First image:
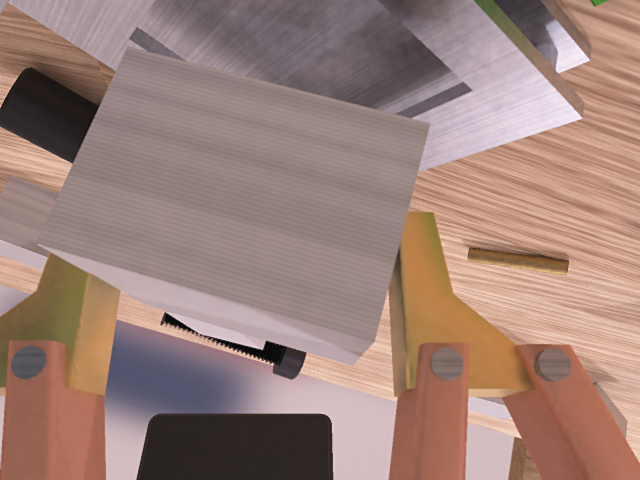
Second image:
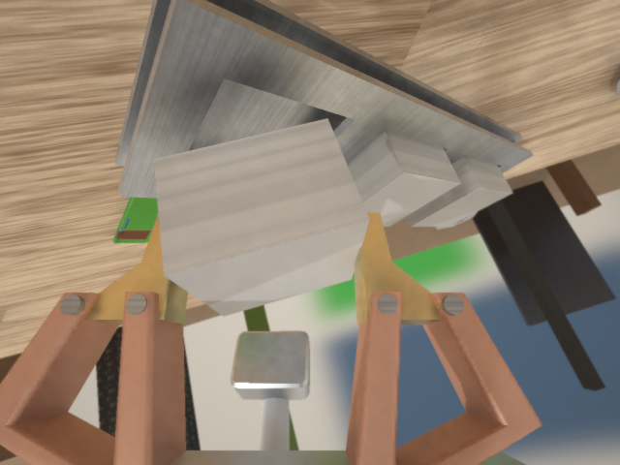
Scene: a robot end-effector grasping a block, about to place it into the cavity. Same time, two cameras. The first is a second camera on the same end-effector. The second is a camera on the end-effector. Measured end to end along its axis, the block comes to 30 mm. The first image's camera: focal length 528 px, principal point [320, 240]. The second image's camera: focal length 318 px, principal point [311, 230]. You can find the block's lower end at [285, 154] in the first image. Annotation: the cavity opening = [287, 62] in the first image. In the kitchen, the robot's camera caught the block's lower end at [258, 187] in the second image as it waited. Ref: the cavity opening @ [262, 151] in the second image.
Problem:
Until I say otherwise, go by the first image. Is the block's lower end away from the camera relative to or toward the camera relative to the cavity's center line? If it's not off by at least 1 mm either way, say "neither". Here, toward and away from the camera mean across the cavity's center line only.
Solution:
Away
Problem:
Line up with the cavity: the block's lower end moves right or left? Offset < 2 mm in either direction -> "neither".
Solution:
Left
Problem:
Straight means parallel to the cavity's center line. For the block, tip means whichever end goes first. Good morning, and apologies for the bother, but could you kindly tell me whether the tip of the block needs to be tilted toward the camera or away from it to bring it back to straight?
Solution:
Away
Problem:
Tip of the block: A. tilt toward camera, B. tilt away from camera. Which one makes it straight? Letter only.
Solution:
B
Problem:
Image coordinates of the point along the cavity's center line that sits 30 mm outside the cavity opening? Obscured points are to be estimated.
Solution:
[229, 207]
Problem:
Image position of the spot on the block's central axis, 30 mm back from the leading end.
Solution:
[229, 318]
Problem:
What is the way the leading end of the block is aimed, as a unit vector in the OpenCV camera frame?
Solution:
[0.28, -0.92, 0.28]
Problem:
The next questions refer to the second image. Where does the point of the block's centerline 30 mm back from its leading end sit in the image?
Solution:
[281, 277]
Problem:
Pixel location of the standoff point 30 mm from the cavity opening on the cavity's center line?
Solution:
[285, 231]
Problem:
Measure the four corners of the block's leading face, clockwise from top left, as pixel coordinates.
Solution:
[153, 159], [327, 118], [325, 205], [210, 235]
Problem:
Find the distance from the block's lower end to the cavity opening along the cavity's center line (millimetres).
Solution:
15.5 mm
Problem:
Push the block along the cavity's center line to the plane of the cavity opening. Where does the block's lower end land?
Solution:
[247, 146]
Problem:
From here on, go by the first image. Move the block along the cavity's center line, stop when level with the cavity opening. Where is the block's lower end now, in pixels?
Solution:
[310, 86]
